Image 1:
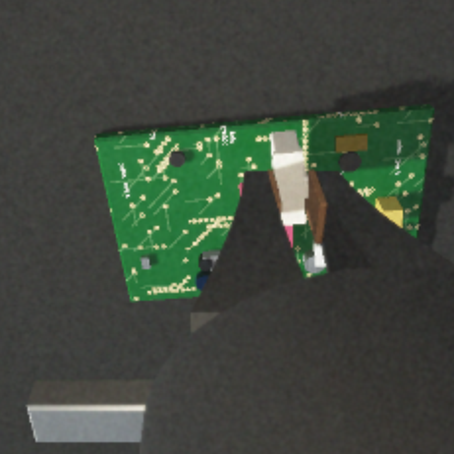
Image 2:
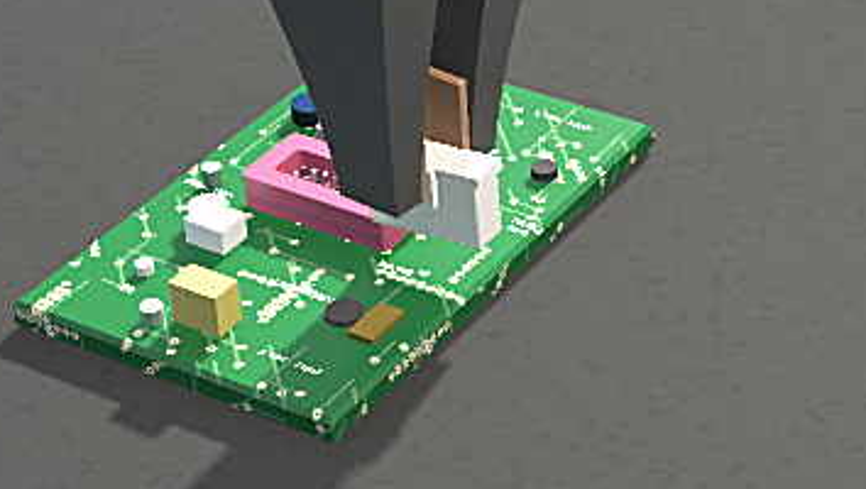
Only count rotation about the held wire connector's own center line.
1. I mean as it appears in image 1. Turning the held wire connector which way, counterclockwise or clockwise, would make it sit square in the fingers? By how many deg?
Clockwise, 7.4°

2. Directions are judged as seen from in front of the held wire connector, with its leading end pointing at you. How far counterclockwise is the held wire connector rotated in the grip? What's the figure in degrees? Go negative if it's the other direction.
-7.4

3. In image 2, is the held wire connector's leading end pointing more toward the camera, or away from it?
Away

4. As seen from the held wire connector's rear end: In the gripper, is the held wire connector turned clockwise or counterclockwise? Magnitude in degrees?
Counterclockwise, 7.4°

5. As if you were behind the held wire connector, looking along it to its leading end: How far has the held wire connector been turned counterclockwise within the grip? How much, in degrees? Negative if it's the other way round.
7.4
